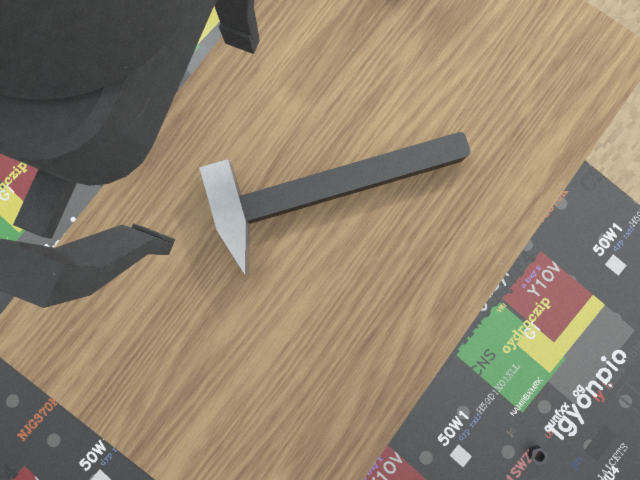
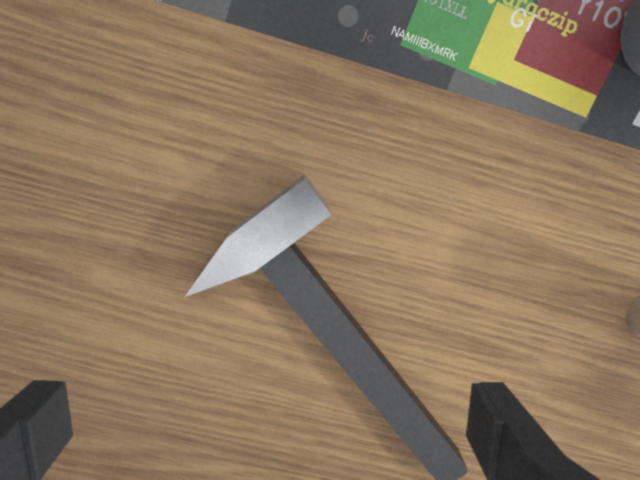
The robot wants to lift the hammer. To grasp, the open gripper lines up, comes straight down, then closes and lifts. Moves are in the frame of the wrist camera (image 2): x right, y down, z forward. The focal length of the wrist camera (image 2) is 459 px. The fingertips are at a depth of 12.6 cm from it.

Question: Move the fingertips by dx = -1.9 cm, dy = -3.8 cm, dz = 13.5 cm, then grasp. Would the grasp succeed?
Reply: No.
